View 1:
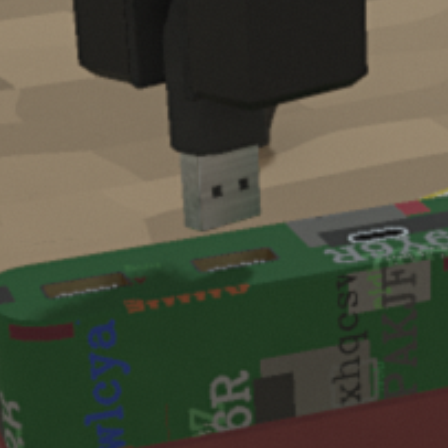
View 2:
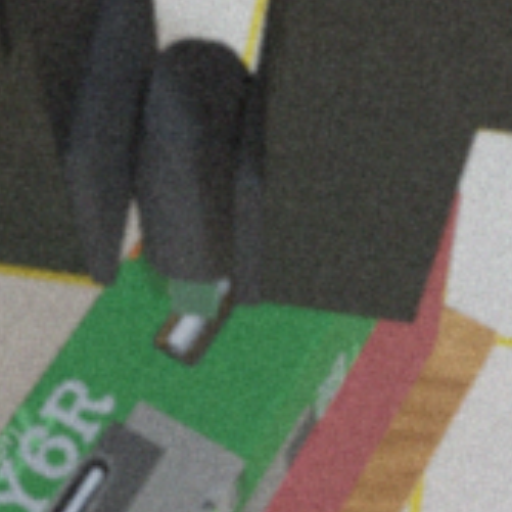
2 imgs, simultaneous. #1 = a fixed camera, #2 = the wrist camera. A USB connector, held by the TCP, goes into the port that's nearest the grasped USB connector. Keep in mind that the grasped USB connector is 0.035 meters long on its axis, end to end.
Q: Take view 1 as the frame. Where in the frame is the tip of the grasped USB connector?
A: [223, 221]
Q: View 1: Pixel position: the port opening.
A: [235, 259]
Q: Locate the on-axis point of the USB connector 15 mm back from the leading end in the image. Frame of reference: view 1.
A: [217, 125]
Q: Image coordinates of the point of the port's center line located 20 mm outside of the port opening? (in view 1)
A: [227, 136]
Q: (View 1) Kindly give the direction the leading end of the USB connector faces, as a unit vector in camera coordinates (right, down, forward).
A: [0.04, 0.91, 0.41]
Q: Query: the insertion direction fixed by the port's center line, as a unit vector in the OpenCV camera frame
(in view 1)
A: [0.03, 0.87, 0.48]
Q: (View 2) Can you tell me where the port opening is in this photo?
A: [204, 307]
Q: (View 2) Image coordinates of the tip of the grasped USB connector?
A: [203, 264]
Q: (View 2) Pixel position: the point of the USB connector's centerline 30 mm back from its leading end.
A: [196, 122]
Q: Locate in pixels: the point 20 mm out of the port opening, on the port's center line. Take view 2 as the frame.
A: [188, 217]
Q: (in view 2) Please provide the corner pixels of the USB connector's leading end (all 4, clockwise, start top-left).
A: [192, 209], [234, 215], [215, 321], [172, 314]
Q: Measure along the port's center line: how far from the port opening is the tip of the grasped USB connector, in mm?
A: 7 mm
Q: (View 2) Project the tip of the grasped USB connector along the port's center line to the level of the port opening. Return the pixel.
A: [208, 293]
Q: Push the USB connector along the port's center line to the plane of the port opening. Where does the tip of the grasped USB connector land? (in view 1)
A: [225, 262]
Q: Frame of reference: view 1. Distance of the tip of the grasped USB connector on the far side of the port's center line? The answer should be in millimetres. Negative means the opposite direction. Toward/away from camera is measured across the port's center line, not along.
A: -1
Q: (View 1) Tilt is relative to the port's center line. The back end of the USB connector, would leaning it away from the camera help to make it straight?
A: No
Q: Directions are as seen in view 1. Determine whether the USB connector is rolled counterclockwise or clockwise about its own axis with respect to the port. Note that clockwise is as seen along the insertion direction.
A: counterclockwise
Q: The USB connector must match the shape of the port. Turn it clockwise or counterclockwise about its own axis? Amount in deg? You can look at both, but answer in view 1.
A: clockwise, 22.5 degrees
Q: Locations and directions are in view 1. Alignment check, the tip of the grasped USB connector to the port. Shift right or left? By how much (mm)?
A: right, 1 mm
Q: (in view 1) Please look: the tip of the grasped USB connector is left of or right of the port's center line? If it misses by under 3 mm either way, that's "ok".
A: ok
